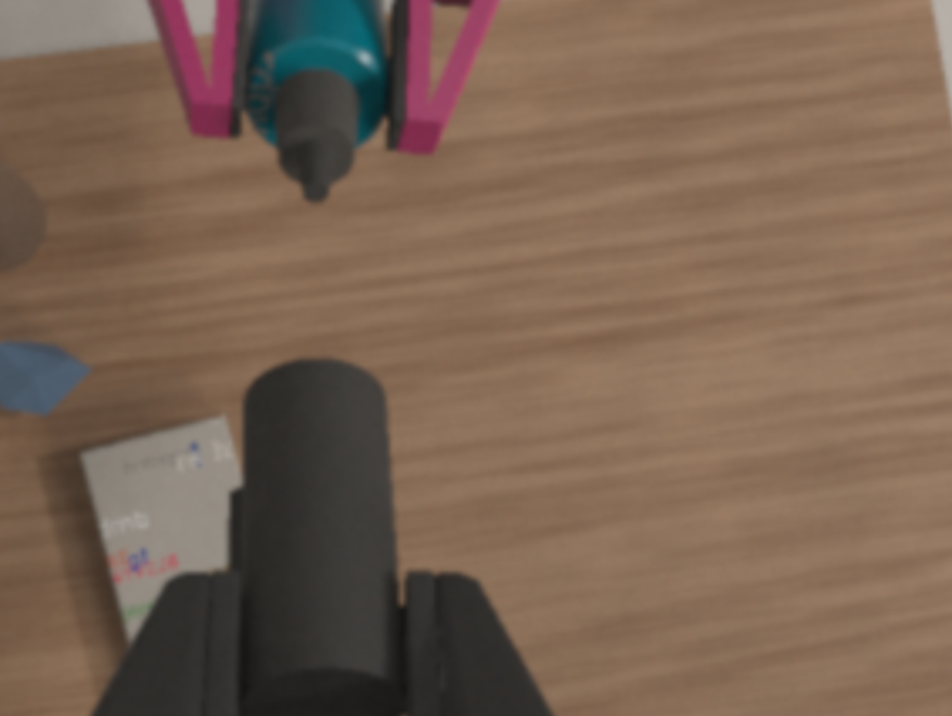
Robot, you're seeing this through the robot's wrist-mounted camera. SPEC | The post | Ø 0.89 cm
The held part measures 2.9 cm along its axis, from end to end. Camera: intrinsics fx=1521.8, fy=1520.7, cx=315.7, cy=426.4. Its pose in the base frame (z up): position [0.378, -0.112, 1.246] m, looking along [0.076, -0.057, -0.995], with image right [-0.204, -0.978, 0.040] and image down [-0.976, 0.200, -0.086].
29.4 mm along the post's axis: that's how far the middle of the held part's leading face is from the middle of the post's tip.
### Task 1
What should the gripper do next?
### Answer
Swing the held part's rear end 5° toward the viewer, pivoting on its leading end. Shift the held part 1 mm away from the viewer. Then push it straight on.
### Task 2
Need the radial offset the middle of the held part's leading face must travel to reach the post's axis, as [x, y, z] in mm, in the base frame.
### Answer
[-0.6, 0.1, -0.8]
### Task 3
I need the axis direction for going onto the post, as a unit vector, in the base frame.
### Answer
[0.77, -0.19, -0.61]
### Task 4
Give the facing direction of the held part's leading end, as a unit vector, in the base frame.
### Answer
[0.82, -0.17, -0.54]
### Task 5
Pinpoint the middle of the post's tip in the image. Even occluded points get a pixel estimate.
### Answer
(315, 193)
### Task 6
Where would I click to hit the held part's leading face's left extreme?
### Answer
(242, 402)
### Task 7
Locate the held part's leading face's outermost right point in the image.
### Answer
(386, 400)
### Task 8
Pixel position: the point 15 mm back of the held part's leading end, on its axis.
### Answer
(319, 548)
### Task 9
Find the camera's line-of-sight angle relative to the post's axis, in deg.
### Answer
39
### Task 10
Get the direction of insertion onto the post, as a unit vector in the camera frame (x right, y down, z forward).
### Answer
[0.00, -0.74, 0.67]
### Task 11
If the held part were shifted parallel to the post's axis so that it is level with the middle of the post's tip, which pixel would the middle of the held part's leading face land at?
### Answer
(316, 185)
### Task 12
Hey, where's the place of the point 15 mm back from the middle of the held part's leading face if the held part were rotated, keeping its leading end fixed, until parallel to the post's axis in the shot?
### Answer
(313, 539)
